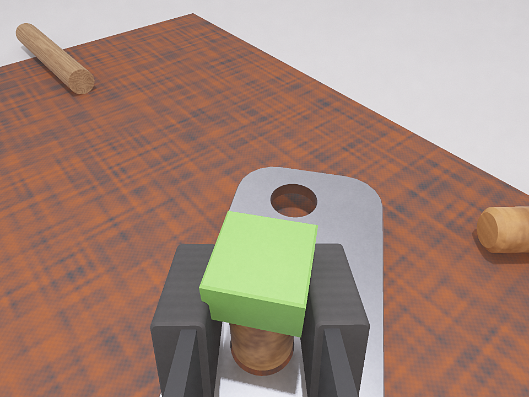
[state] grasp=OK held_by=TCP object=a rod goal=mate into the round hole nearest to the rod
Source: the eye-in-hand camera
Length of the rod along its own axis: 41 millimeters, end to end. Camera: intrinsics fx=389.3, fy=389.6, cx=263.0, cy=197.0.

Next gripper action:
It's lined up and straight, so push it straight in.
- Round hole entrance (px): (262, 342)
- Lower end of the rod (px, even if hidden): (262, 342)
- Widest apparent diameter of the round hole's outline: 64 px
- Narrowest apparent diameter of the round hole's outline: 62 px
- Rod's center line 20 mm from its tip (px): (262, 305)
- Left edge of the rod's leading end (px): (238, 342)
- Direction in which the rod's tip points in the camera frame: [0.00, 0.70, 0.71]
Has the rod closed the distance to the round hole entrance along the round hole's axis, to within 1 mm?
Yes
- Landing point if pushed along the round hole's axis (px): (262, 342)
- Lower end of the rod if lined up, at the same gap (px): (262, 342)
